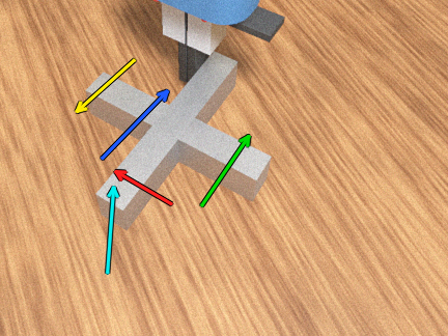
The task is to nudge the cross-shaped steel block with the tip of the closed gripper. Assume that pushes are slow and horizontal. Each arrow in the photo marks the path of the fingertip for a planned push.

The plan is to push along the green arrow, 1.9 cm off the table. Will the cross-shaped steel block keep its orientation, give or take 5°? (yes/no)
no
